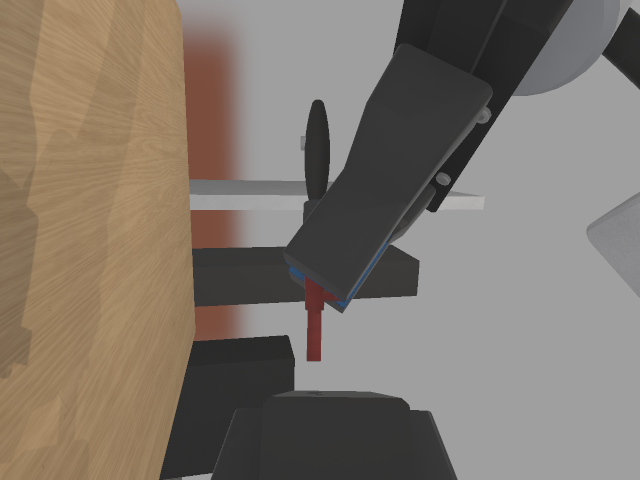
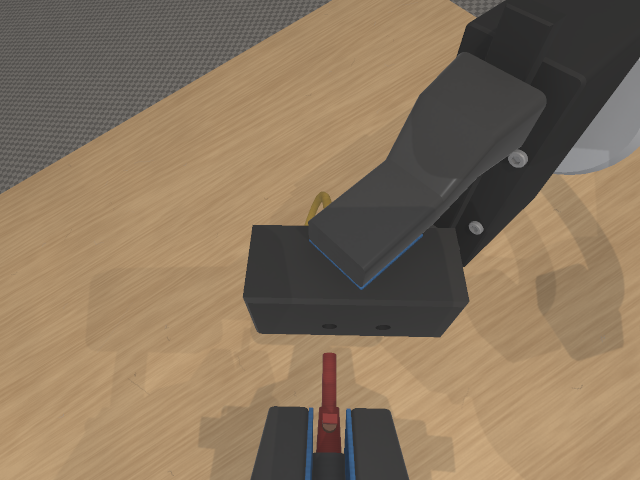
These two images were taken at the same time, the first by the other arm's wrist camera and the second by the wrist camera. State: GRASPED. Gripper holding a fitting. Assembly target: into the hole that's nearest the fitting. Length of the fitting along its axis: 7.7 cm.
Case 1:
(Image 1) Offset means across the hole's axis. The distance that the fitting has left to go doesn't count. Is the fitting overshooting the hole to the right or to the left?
left
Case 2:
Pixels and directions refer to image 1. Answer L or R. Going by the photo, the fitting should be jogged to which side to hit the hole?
R
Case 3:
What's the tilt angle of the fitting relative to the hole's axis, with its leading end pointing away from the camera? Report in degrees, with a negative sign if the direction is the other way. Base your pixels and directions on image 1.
0.0
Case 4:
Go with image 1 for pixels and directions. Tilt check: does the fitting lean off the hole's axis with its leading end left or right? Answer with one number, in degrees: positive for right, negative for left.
0.0
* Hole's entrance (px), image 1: x=316, y=392
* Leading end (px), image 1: x=313, y=361
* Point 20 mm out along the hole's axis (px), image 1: x=317, y=309
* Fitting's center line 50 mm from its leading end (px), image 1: x=316, y=181
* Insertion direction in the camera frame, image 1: [-0.01, 0.94, -0.34]
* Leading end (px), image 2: x=329, y=354
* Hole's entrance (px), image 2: x=329, y=326
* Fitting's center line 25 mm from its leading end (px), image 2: x=328, y=466
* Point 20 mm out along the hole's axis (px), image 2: x=328, y=407
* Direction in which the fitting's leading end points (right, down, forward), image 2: [0.02, -0.85, 0.53]
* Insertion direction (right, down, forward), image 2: [0.02, -0.85, 0.53]
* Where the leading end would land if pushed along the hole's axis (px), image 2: x=329, y=327
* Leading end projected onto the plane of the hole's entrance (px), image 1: x=313, y=392
